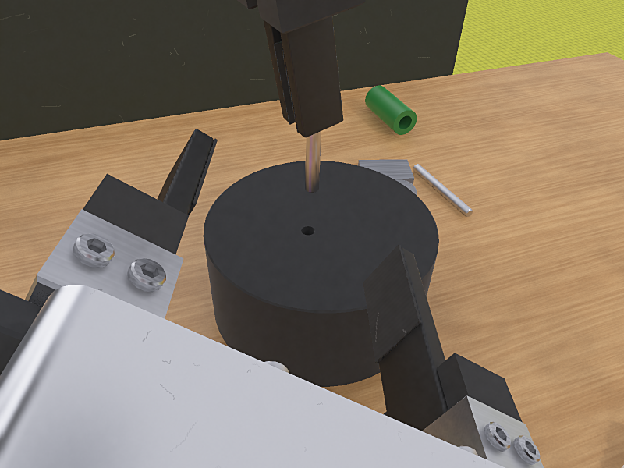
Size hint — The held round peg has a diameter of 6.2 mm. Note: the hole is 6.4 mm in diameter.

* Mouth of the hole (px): (308, 230)
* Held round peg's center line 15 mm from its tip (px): (312, 160)
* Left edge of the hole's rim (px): (301, 230)
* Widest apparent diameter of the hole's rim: 14 px
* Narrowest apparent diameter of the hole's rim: 9 px
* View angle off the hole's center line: 50°
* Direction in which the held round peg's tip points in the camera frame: [-0.03, 0.76, 0.65]
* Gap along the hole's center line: 23.4 mm
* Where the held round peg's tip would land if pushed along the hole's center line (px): (310, 229)
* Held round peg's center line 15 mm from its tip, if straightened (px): (312, 160)

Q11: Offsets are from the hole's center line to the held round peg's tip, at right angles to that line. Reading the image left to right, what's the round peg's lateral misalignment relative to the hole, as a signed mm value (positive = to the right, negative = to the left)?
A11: +1.1 mm

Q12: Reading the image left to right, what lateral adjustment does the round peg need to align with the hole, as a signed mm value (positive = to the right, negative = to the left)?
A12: -1.1 mm
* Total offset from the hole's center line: 1.3 mm
